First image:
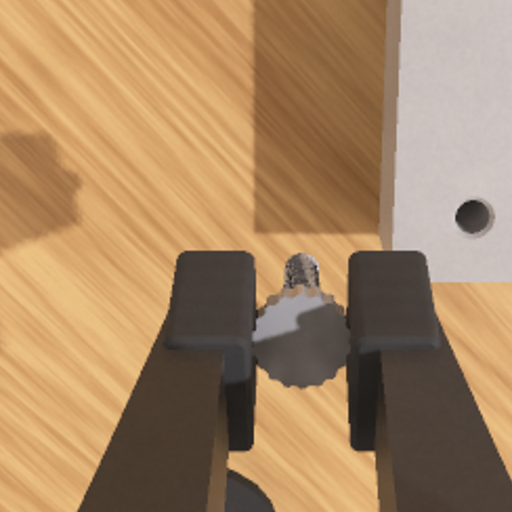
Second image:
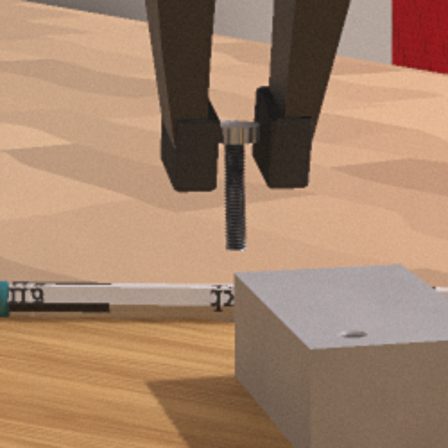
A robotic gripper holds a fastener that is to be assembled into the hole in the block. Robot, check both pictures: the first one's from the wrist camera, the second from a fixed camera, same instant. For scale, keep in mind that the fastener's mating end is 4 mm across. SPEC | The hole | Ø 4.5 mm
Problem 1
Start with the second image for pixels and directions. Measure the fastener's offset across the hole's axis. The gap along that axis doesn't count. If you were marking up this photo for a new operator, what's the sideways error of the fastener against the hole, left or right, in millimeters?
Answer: Left, 21.6 mm
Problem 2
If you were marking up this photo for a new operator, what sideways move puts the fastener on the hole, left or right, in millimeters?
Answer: Right, 21.6 mm
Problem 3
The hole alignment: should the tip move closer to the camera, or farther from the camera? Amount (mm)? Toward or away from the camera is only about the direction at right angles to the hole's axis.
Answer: 6.8 mm farther
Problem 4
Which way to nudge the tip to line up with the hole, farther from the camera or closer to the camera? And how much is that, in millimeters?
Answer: 6.8 mm farther
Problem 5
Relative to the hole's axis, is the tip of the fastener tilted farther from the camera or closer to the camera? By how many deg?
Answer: 0°
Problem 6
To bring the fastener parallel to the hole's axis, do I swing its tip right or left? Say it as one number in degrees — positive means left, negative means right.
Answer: 0
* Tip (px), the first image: (301, 268)
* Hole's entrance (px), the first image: (473, 218)
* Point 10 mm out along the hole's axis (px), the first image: (485, 238)
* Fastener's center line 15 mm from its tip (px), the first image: (301, 312)
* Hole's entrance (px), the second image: (352, 334)
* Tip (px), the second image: (236, 249)
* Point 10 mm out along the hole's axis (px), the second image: (352, 284)
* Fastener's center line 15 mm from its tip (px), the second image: (234, 169)
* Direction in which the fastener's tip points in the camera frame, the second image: [-0.05, 0.96, 0.29]
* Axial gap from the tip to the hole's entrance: 18.2 mm
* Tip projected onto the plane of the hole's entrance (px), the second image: (237, 343)
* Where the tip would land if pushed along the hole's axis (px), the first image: (301, 227)
